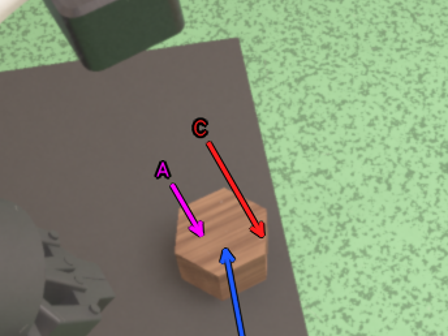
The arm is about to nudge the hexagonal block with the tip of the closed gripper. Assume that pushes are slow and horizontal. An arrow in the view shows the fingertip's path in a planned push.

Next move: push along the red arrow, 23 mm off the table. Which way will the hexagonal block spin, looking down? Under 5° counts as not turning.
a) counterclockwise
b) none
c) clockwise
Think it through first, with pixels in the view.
The push goes from (208, 143) to (261, 235).
In the view, it goes mostly down.
The center of mass is at (223, 244). Projected to the push's height, it's at (222, 238).
The push's line passes right of the center of mass.
Pushing down, right of the center of mass, turns it clockwise.
Answer: c
